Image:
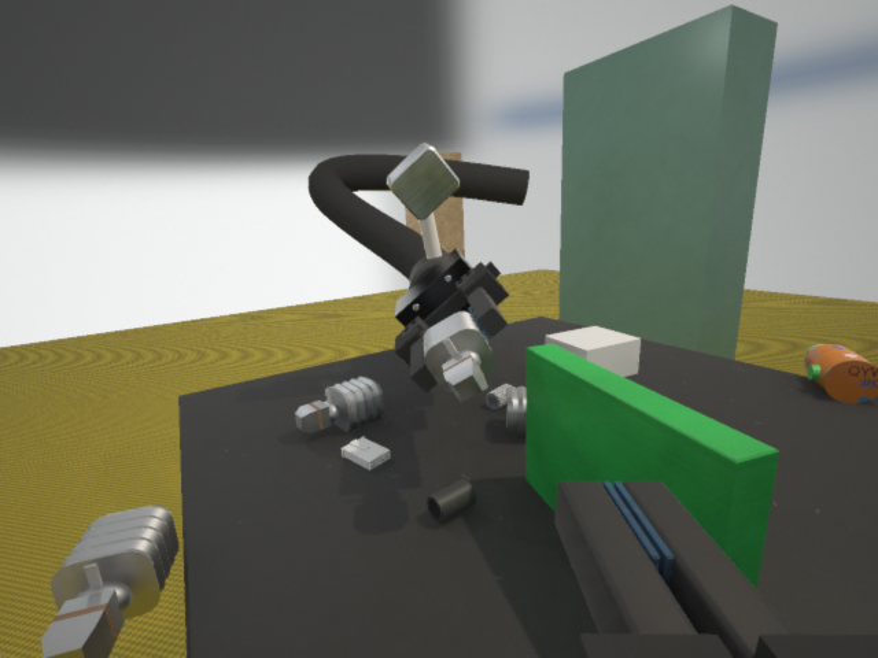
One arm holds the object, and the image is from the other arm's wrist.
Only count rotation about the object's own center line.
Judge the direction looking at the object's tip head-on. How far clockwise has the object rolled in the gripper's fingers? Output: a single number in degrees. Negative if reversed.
11.5
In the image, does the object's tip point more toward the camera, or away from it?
Toward
